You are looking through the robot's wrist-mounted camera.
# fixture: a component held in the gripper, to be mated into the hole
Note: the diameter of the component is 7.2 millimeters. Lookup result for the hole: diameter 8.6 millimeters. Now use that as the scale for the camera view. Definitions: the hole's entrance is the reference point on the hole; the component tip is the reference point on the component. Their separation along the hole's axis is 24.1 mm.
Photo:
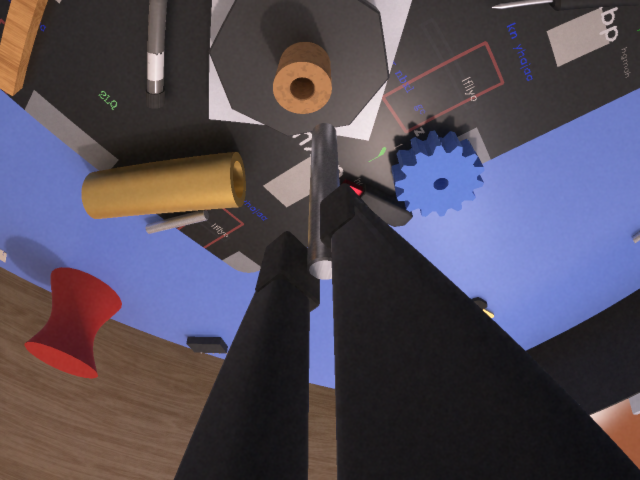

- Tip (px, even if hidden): (324, 132)
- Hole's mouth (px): (302, 88)
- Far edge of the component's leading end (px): (323, 141)
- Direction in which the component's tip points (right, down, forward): [0.01, -0.75, 0.66]
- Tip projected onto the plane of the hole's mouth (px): (324, 97)
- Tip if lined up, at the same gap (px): (298, 123)
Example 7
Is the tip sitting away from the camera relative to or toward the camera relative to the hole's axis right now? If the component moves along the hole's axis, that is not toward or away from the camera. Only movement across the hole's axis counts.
Away
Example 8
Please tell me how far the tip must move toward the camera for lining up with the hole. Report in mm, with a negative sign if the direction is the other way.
2.9
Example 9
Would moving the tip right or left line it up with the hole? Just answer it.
Left
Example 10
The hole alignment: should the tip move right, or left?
Left
